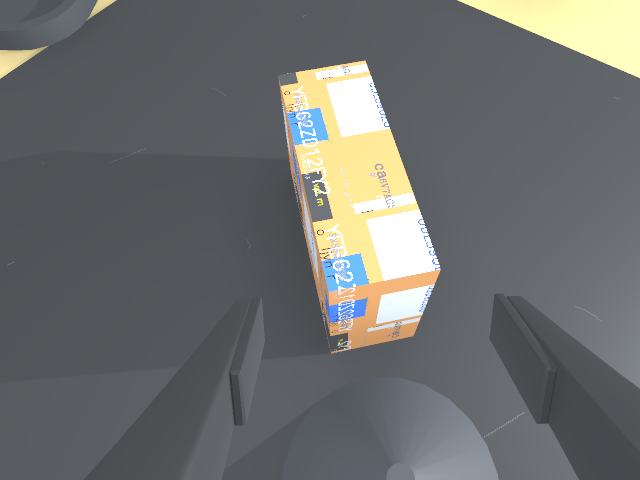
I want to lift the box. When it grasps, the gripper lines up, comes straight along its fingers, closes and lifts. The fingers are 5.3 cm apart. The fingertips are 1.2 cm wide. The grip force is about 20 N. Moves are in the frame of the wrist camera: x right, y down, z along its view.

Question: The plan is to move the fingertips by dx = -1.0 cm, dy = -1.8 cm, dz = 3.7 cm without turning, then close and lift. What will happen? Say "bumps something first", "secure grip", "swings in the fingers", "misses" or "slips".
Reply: bumps something first
